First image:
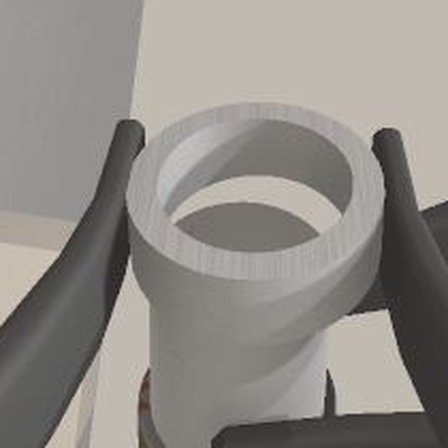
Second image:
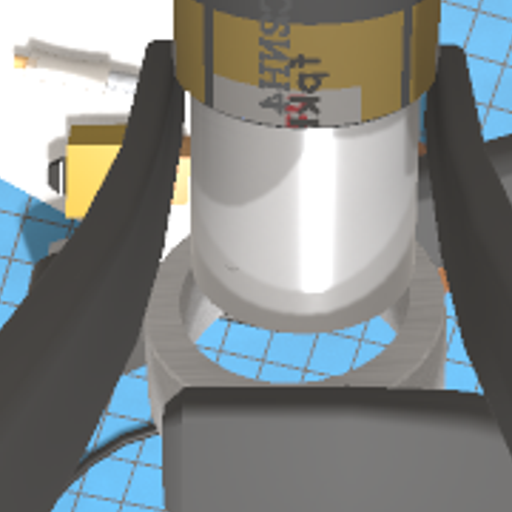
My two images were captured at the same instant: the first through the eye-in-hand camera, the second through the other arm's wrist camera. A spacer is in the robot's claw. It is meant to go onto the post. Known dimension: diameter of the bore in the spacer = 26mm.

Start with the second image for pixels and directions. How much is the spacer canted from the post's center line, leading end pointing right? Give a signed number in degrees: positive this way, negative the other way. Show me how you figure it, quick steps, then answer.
Leading end at [294, 292]
10 mm back along its center line: [296, 367]
If it were straight, that would be at [293, 369]
The difference has a component of 3.3 px right
At about 8.68 px/mm, that's 3.3 / 8.68 = 0.4 mm
Its tail end leans asin(0.4 / 10) = 2° that way, so its leading end points left
Final answer: -2

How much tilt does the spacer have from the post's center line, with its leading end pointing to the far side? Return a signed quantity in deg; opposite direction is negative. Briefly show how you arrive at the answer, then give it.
Leading end at [294, 292]
10 mm back along its center line: [296, 367]
If it were straight, that would be at [293, 369]
The difference has a component of 2.5 px to the far side
At about 6.46 px/mm, that's 2.5 / 6.46 = 0.4 mm
Its tail end leans asin(0.4 / 10) = 2° that way, so its leading end points to the near side
Final answer: -2

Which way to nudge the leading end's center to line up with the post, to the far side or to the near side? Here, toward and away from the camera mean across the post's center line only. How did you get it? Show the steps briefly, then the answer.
The second image: leading end at [294, 292], post at [302, 254]
The first image: leading end at [256, 239], post at [241, 264]
Let g be the gap along the axis, d the offset away from the second image's camera, and s the offset to the right in the second image
s ≈ -0.9 mm
In the second image it looks 3.9 mm out along the axis: 0.81 g - 0.58 d = 3.9
In the first image it looks 1.9 mm across the axis (right is positive): -1.0 d = 1.9
Solving: g = 3.5 mm, d = -1.9 mm
Final answer: far side
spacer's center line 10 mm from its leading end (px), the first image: [255, 180]
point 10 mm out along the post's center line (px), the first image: [243, 204]
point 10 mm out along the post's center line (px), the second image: [301, 331]
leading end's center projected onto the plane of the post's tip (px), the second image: [294, 265]
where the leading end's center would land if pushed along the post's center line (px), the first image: [255, 259]
